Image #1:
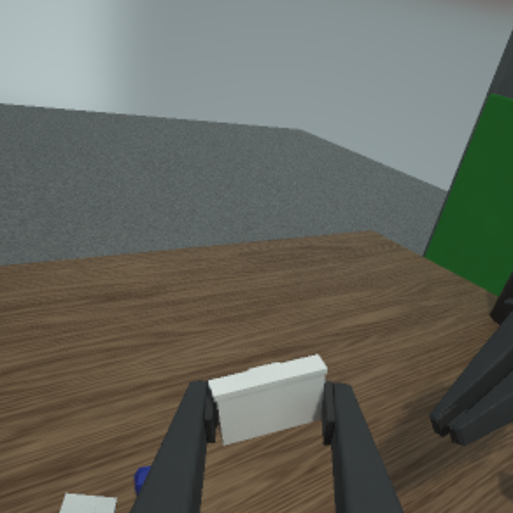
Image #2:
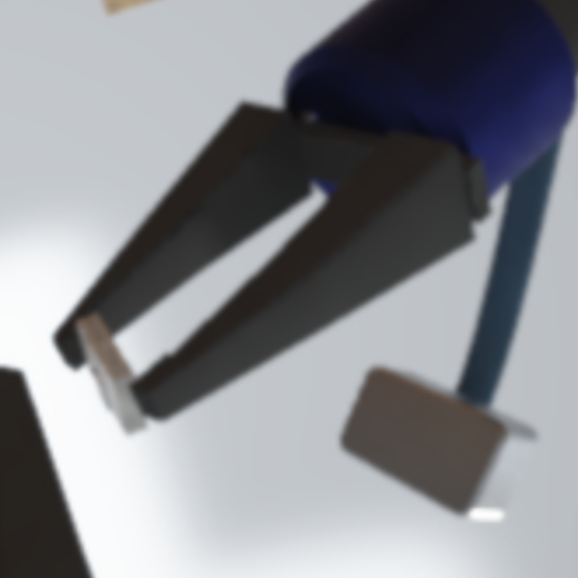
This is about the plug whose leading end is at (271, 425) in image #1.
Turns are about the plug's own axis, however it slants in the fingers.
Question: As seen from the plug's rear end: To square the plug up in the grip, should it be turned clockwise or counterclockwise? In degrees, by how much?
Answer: clockwise, 19°

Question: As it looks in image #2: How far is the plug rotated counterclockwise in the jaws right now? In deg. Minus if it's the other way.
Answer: -19

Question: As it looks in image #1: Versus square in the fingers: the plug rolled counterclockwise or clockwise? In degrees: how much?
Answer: counterclockwise, 19°

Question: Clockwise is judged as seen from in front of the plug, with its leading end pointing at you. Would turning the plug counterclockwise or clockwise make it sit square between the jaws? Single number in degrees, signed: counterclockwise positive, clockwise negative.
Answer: 19

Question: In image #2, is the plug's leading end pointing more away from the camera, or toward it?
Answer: toward
